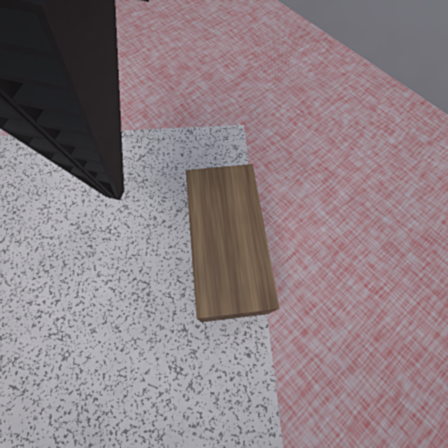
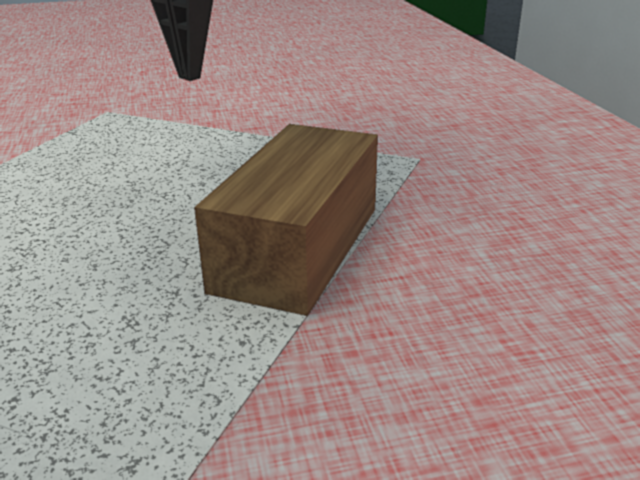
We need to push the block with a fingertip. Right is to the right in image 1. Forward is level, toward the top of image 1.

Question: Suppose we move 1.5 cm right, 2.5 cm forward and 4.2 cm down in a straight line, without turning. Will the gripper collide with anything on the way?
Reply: No
